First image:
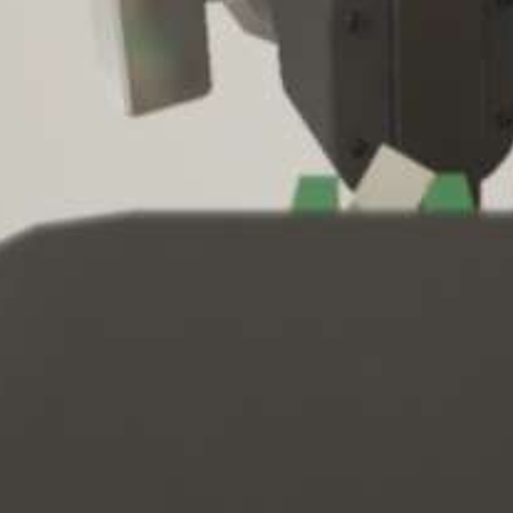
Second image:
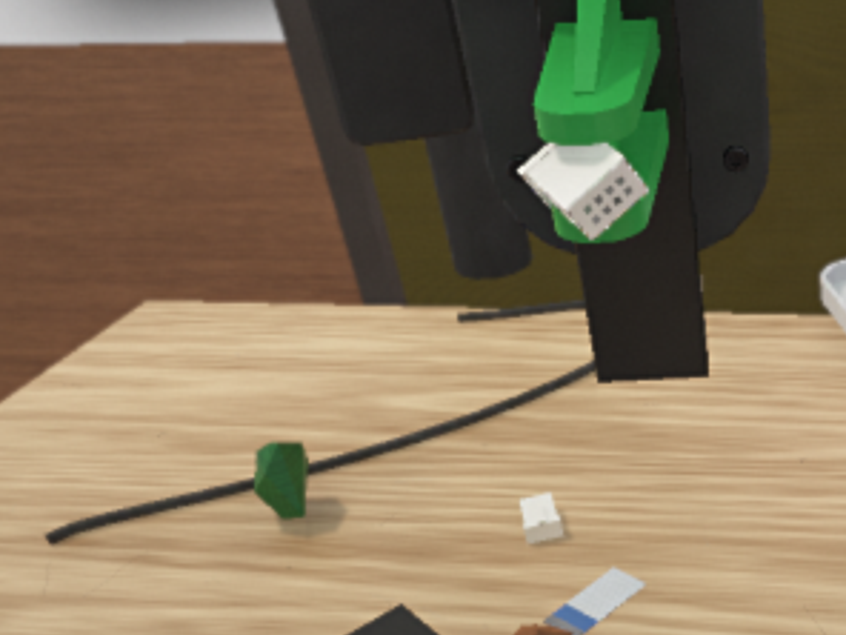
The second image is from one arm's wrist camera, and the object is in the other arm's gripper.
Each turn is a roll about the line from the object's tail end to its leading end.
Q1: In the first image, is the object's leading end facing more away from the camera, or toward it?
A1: Away
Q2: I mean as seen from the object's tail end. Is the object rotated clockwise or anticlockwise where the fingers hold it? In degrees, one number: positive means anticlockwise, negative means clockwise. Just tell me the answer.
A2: -30
